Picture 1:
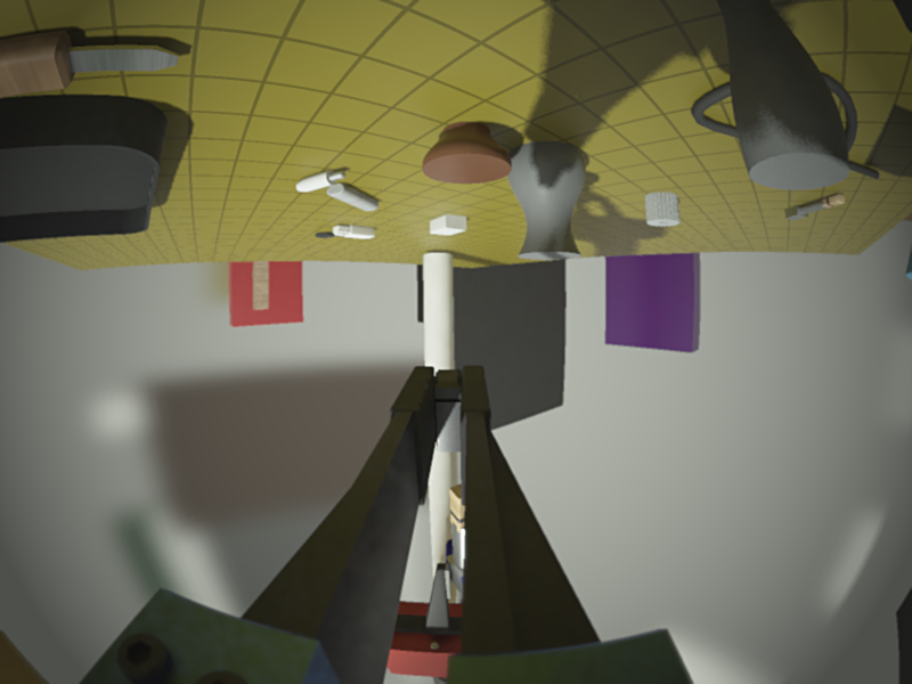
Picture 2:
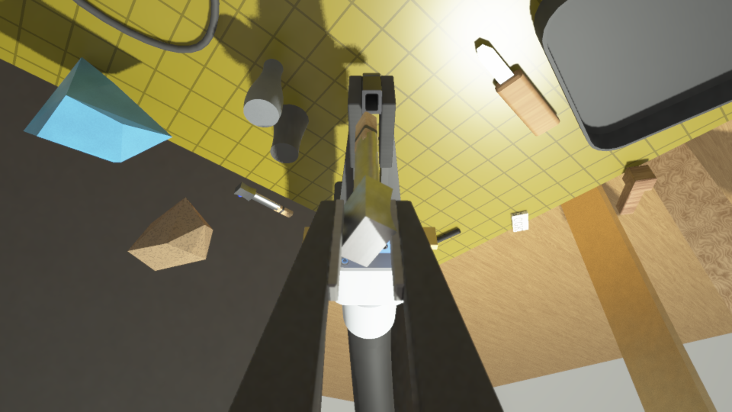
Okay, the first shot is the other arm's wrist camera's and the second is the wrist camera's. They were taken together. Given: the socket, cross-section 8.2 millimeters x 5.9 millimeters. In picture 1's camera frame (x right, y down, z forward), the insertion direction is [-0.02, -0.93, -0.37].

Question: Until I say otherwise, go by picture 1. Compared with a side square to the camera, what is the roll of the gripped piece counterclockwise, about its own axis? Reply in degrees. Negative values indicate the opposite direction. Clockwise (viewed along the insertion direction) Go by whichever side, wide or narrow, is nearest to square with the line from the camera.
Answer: -29

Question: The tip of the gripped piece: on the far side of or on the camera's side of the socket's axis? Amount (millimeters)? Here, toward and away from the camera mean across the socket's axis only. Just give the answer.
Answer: far side, 2.4 mm

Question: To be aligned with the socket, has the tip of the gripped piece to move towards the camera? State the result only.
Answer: yes

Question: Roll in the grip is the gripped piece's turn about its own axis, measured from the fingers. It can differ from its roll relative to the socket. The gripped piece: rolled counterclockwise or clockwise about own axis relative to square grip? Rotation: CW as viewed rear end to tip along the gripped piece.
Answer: clockwise

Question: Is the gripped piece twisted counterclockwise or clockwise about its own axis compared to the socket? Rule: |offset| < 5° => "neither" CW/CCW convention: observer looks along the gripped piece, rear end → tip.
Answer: clockwise

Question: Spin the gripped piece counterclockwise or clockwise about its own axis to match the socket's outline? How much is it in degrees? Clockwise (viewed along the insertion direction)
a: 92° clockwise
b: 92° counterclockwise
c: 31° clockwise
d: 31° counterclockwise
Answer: d

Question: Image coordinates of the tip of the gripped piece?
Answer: x=459, y=491

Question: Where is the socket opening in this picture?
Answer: x=450, y=441

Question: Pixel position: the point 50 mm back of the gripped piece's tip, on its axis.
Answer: x=461, y=561

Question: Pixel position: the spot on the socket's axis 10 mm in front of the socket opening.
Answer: x=451, y=463

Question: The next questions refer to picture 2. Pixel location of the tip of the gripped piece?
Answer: x=366, y=121

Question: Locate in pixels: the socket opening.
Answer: x=371, y=102

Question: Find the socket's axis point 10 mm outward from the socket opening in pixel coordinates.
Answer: x=372, y=111

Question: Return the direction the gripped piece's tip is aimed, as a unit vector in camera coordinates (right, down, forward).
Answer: [0.00, -0.60, 0.80]

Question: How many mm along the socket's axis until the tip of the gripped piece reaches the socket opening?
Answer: 27.1 mm

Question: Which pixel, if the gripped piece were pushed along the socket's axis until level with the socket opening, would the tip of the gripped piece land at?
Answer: x=366, y=96

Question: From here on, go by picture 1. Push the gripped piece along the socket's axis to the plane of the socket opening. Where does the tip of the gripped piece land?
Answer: x=458, y=437
